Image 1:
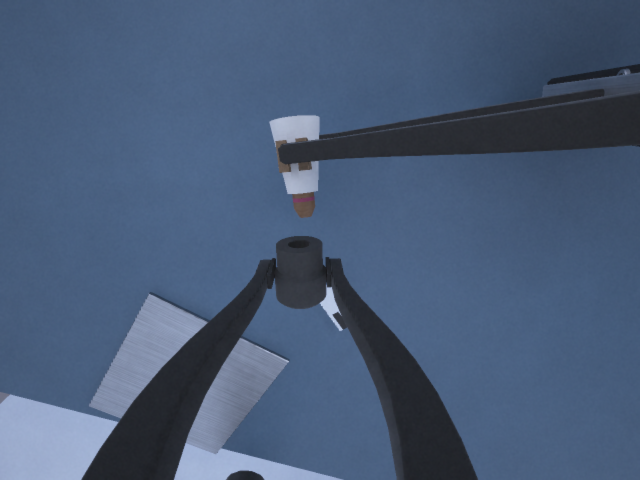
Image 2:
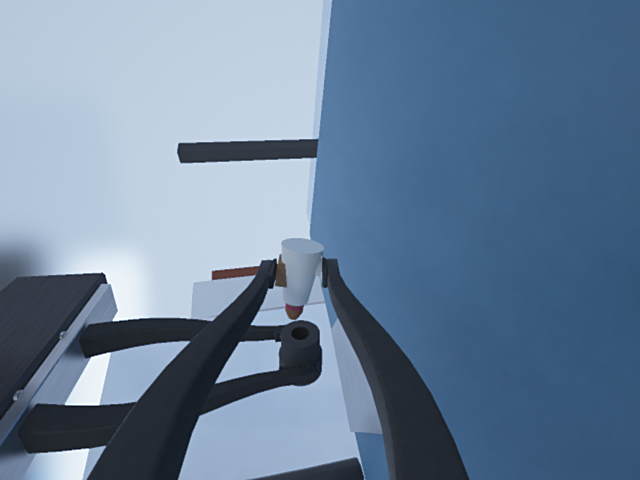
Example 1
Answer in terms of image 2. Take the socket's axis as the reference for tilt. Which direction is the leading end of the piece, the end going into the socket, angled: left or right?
left

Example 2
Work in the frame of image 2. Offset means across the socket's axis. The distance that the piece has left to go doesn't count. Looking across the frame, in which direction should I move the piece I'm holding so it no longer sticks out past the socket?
To the right.

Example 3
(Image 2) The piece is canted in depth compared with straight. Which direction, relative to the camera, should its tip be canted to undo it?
Away from the camera

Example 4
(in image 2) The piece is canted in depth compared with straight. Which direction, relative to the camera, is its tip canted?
Toward the camera

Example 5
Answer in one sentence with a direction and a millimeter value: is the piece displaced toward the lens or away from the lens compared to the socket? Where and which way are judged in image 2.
It is displaced 3.9 mm toward the lens.

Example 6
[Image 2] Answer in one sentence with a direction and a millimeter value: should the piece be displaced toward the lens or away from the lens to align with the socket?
It should be displaced 3.9 mm away from the lens.

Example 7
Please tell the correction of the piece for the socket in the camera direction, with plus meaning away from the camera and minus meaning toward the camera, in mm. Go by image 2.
+3.9 mm
